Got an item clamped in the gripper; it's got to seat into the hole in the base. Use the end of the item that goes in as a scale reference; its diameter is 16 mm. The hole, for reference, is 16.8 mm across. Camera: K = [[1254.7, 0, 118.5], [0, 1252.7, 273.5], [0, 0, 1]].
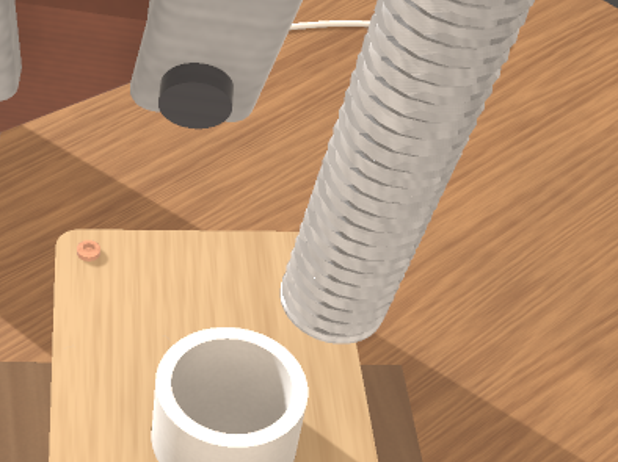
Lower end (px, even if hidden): (331,302)
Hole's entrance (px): (231,384)
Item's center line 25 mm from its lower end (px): (377,188)
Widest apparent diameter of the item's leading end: 101 px
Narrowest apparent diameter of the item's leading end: 76 px
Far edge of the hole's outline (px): (241,340)
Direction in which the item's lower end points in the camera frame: [-0.11, 0.61, 0.79]
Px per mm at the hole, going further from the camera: 5.6
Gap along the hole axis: 0.24 cm
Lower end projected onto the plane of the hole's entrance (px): (329,313)

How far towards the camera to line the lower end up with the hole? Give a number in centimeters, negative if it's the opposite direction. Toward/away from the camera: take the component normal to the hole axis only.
1.67

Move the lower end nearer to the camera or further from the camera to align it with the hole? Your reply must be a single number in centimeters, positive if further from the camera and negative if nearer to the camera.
-1.67

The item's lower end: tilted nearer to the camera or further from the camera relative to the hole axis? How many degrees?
Further, 5°

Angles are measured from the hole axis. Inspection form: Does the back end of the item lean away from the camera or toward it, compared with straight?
The back end leans 5° toward the camera.

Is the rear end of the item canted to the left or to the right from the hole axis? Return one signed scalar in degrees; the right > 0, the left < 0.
6

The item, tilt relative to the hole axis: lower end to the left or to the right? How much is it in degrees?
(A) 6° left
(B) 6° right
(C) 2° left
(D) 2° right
A
